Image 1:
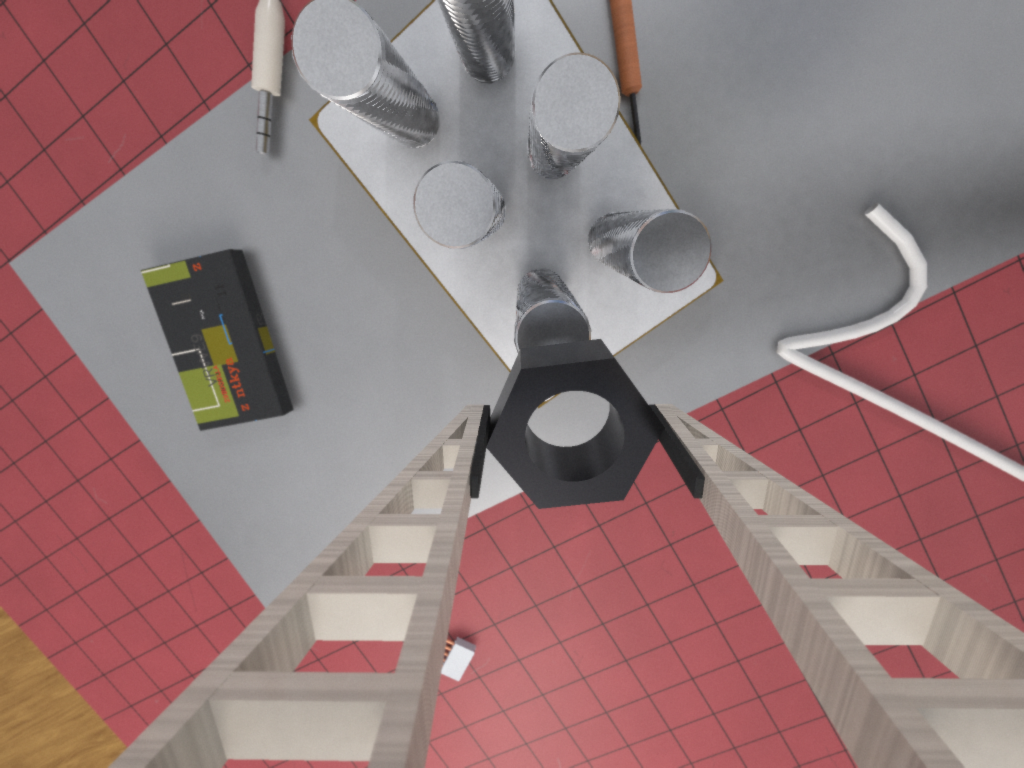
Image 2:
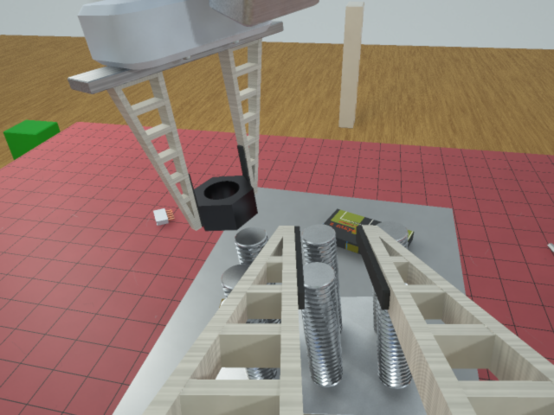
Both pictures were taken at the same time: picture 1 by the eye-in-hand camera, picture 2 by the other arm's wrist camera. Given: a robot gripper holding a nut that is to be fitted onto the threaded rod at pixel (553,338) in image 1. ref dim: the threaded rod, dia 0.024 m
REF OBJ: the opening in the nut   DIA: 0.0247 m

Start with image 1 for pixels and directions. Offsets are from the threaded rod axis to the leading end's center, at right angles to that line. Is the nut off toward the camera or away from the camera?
away from the camera
